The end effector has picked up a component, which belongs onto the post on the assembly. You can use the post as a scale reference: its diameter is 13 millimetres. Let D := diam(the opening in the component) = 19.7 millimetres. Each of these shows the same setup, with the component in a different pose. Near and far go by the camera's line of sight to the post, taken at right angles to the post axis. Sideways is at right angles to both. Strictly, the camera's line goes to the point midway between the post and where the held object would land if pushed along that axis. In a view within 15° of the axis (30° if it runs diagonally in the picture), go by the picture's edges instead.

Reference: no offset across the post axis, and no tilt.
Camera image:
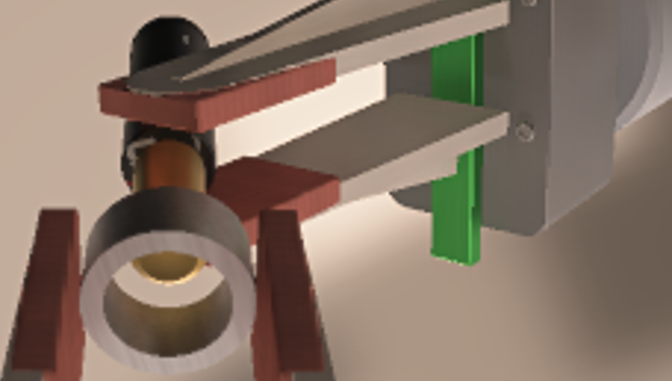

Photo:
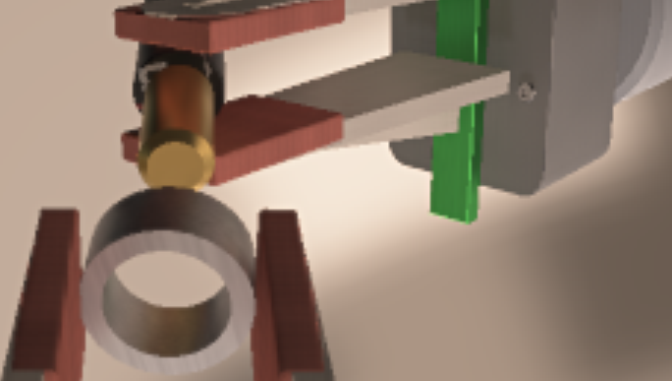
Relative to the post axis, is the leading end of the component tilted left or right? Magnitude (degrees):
3 degrees right
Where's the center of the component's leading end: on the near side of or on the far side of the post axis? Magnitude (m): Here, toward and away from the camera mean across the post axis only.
0.0096 m to the far side
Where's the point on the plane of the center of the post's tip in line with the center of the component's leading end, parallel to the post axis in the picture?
(173, 217)
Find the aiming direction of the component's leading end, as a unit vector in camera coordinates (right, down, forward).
[0.04, -0.56, 0.82]

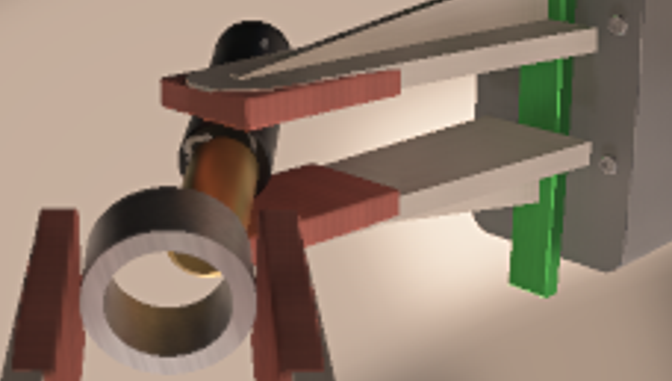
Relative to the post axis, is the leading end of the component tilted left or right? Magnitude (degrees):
9 degrees left
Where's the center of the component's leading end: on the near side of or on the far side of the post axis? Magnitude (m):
0.0014 m to the far side
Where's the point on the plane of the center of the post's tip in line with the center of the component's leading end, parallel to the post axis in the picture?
(171, 248)
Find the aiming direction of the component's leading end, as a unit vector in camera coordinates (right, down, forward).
[-0.03, -0.57, 0.82]

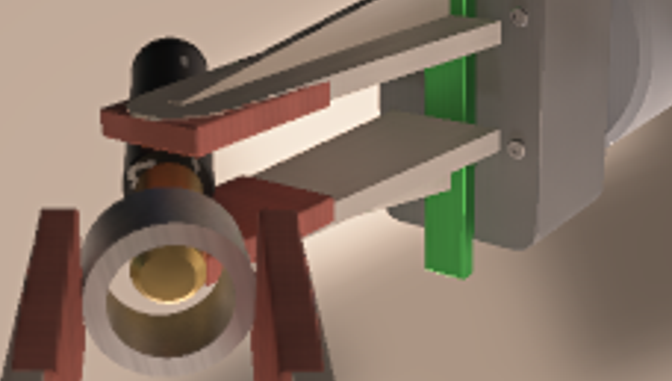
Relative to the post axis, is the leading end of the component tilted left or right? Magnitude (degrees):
6 degrees left
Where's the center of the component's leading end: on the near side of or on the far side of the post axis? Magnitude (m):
0.0060 m to the near side
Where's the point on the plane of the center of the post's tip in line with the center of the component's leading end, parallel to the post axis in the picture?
(163, 248)
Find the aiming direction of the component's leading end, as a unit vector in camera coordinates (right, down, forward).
[-0.13, -0.48, 0.87]

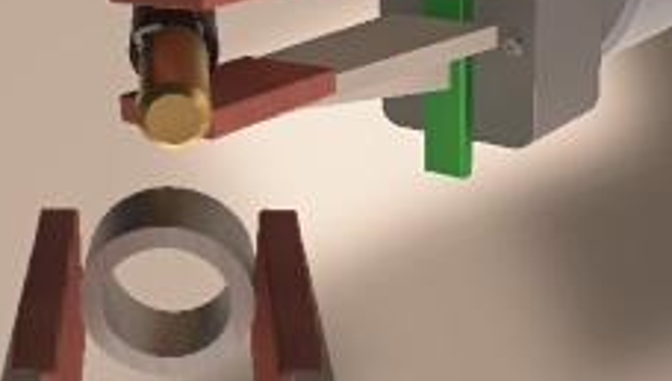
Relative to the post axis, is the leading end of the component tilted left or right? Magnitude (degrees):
4 degrees right
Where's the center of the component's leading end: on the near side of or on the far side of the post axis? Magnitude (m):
0.0143 m to the far side
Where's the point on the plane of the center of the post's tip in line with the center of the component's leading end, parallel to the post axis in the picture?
(171, 191)
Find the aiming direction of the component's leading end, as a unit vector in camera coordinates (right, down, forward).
[0.03, -0.53, 0.85]

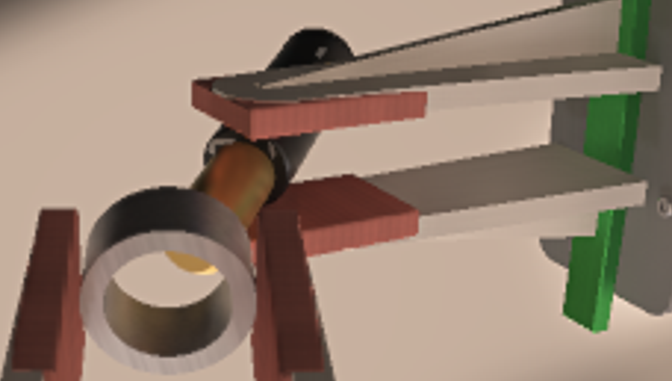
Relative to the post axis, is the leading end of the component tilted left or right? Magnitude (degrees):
19 degrees left
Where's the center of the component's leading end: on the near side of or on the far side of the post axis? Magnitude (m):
0.0048 m to the near side
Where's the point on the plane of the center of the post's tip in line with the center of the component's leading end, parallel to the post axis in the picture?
(192, 223)
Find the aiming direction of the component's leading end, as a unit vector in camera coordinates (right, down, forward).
[-0.03, -0.57, 0.82]

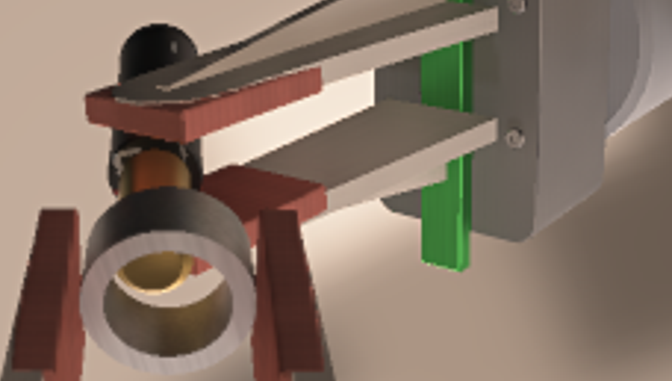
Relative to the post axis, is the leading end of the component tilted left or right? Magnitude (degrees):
0 degrees
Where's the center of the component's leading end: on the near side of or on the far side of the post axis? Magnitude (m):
0.0020 m to the near side
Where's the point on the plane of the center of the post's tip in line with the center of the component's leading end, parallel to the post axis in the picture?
(168, 257)
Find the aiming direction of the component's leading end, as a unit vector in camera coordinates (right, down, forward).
[-0.03, -0.57, 0.82]

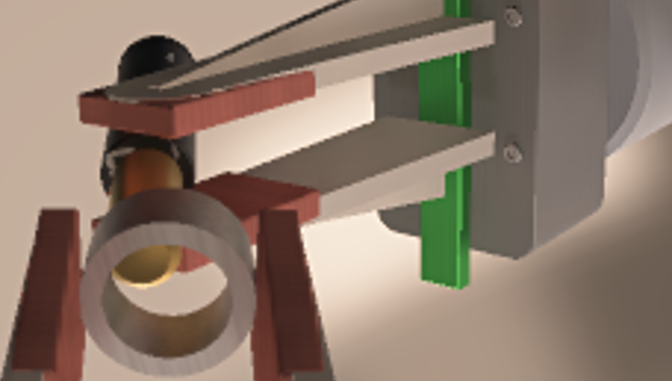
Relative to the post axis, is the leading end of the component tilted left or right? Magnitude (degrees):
1 degree right
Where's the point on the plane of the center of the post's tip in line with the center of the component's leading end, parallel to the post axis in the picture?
(170, 259)
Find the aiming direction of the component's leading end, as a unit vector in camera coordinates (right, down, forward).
[0.01, -0.47, 0.88]
